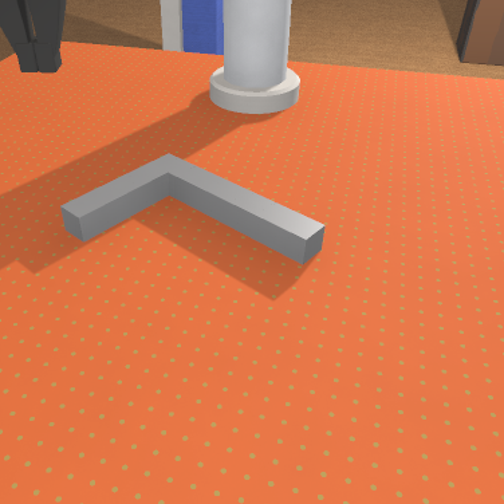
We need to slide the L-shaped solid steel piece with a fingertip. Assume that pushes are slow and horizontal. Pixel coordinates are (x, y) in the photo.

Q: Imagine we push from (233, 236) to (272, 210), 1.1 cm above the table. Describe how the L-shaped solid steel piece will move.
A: It slides, and turns counterclockwise by about 20° (seen from above).
